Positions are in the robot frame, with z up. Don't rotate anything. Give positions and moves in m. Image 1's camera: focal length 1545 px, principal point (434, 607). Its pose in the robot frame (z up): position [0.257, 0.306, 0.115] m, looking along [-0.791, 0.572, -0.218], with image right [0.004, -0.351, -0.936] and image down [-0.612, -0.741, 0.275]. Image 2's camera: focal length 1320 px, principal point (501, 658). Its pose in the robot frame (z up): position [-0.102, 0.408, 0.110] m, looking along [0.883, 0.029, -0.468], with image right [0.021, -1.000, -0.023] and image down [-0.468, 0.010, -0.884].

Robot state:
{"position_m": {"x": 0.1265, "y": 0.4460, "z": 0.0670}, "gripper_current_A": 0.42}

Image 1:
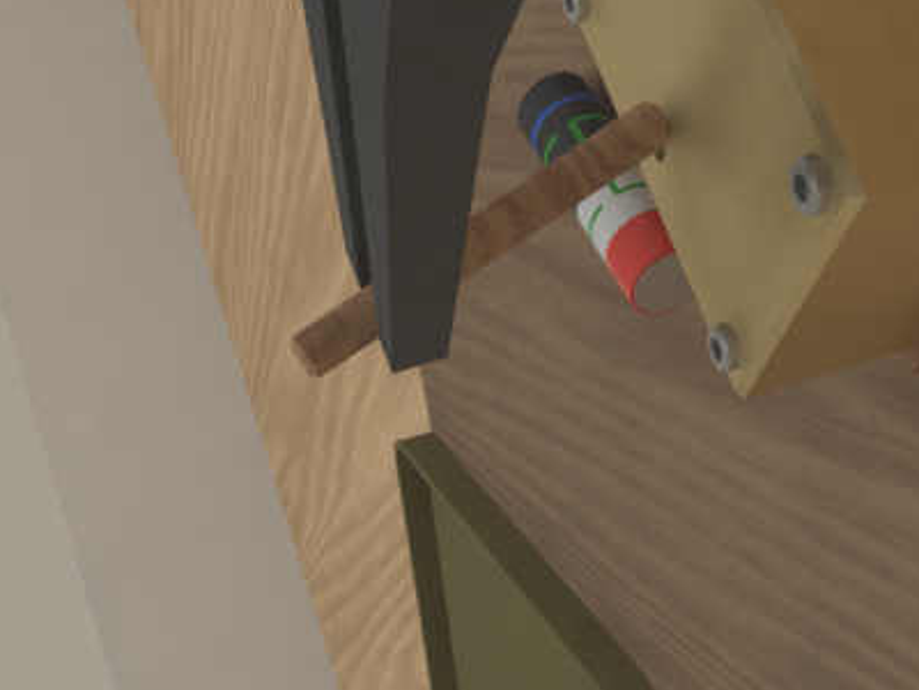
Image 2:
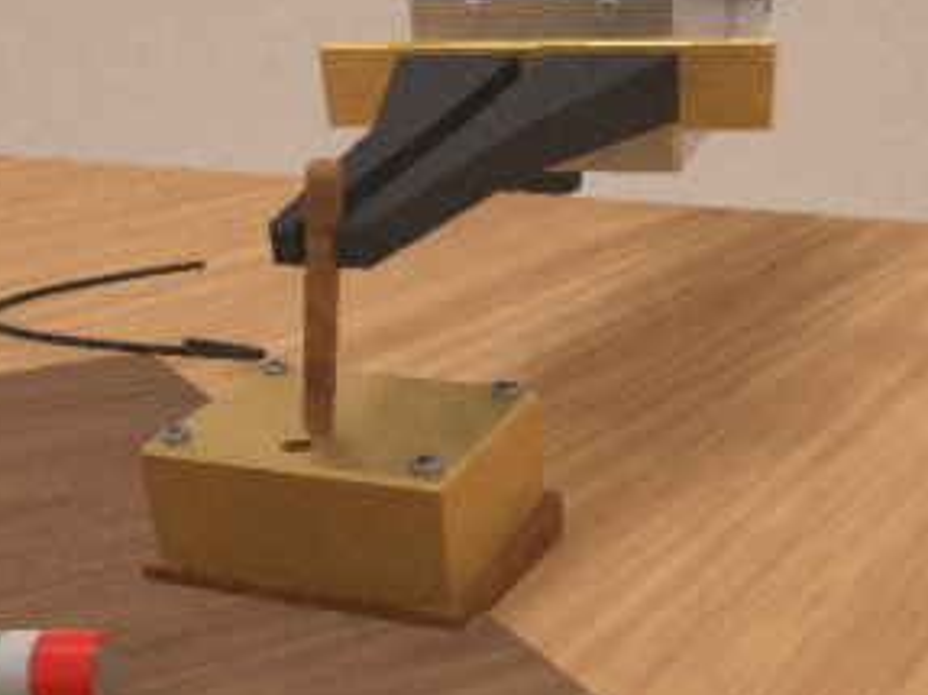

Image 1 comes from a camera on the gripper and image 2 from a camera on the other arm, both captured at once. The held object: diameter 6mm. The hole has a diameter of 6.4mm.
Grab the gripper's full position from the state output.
{"x": 0.1265, "y": 0.4460, "z": 0.0670}
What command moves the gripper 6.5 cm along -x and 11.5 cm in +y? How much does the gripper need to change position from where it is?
{"x": -0.0650, "y": 0.1150, "z": 0.0000}
